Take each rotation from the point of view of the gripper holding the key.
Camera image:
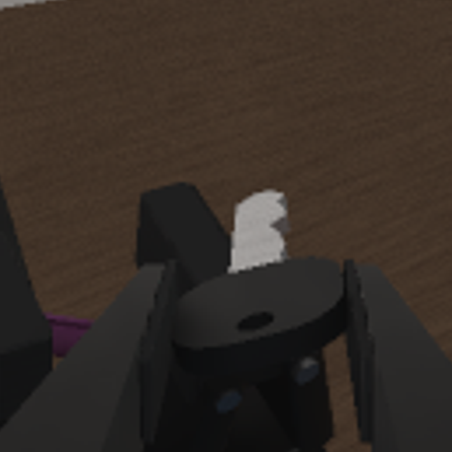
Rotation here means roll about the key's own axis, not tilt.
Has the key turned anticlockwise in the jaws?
yes
